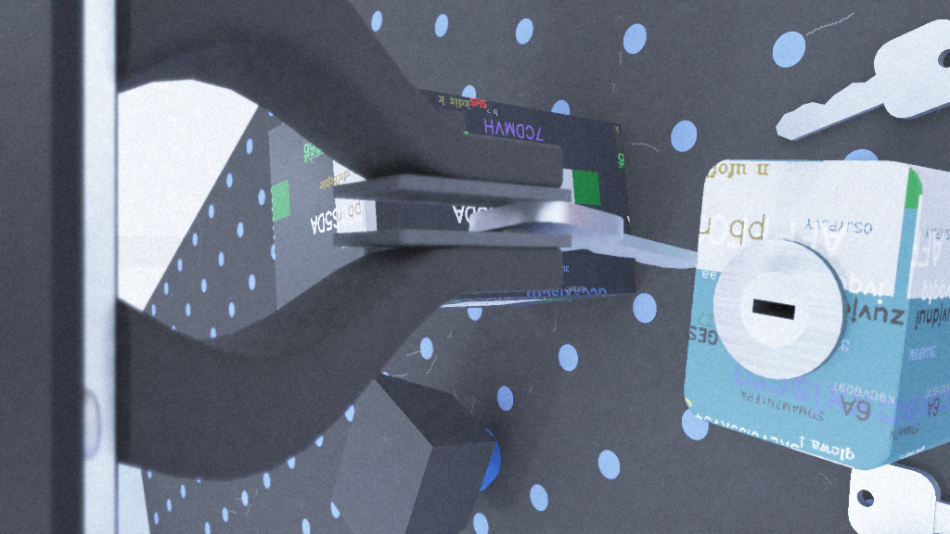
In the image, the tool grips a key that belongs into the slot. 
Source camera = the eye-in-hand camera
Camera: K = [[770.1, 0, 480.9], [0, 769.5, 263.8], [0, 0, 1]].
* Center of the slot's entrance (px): [773, 309]
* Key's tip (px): [689, 262]
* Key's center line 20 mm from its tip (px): [616, 245]
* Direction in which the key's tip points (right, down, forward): [0.76, 0.14, 0.64]
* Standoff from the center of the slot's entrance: 14 mm
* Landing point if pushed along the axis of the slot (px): [735, 262]
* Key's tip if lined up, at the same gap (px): [727, 312]
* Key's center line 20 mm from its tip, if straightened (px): [613, 262]

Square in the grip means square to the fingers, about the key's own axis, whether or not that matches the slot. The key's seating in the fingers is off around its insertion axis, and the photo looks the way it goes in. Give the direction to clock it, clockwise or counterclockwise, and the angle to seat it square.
clockwise, 6°

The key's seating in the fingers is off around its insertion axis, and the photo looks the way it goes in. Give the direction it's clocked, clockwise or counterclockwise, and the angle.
counterclockwise, 6°

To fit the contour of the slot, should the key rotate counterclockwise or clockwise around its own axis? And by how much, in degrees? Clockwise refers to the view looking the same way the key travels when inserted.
Clockwise, 12°

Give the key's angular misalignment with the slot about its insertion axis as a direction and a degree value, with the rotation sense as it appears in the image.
anticlockwise 12 deg

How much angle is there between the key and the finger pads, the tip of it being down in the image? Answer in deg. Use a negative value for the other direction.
8

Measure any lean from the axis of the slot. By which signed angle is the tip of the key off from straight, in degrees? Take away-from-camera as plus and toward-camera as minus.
+2°

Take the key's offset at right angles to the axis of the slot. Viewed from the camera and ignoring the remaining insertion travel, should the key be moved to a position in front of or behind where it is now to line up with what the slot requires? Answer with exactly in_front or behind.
in_front

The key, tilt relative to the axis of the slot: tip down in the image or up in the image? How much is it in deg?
Down, 8°
